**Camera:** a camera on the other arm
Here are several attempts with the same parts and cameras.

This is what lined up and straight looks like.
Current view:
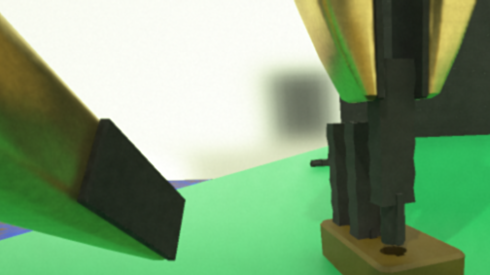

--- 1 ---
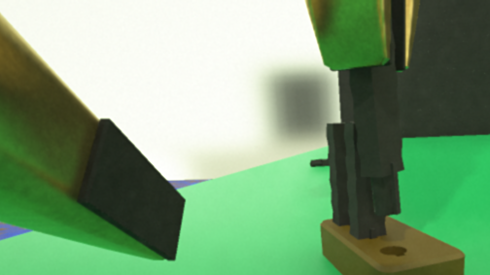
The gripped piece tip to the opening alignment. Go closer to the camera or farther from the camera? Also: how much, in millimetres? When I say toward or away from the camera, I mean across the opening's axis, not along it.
3.6 mm closer
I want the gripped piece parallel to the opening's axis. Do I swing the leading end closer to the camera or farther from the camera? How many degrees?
2 degrees closer
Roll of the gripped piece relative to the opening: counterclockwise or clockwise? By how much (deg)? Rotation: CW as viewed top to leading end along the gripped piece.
25 degrees counterclockwise
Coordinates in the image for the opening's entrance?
[393, 250]
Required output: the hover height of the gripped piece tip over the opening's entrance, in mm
10.6

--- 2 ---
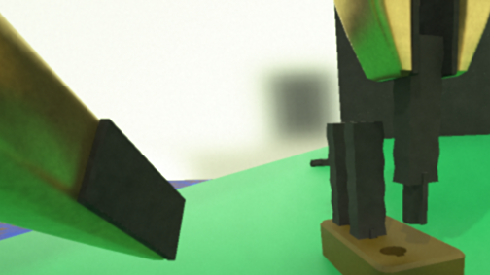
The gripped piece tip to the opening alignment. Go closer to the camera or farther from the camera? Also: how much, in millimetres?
3.1 mm closer
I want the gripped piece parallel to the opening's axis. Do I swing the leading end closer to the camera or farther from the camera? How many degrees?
0 degrees
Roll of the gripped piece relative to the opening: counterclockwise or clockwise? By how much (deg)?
7 degrees counterclockwise
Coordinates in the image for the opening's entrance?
[393, 250]
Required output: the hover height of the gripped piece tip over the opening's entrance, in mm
7.9

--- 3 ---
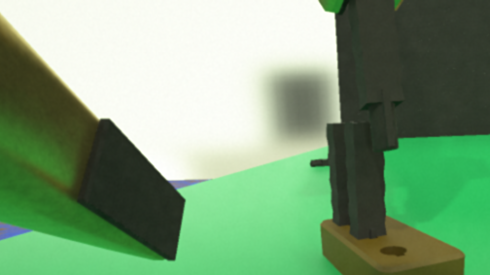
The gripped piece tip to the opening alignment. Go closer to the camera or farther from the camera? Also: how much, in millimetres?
0.9 mm closer
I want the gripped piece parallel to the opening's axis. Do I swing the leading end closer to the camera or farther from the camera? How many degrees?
11 degrees farther
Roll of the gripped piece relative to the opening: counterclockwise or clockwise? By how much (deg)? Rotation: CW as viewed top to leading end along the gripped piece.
7 degrees clockwise
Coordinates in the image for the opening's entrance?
[393, 250]
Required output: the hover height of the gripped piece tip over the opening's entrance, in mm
28.9
